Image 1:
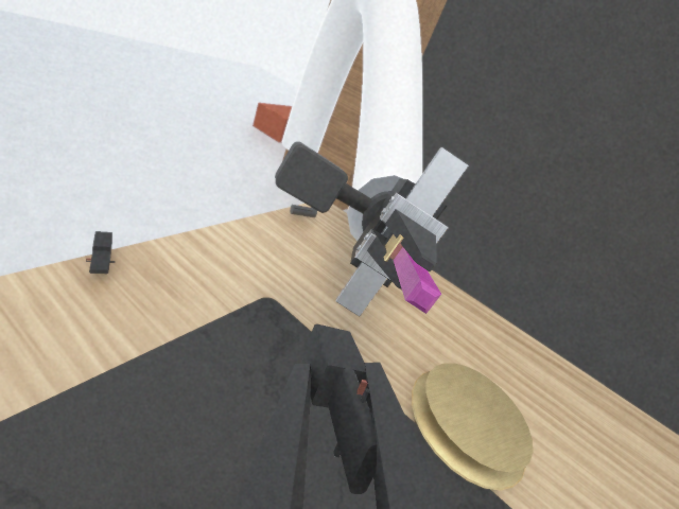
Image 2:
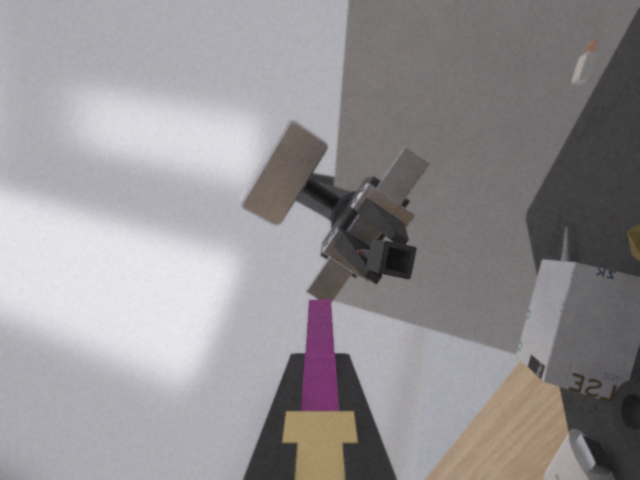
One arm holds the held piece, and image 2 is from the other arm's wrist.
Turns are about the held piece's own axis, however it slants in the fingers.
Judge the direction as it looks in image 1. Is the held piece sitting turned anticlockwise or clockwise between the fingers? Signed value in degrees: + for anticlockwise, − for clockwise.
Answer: -22
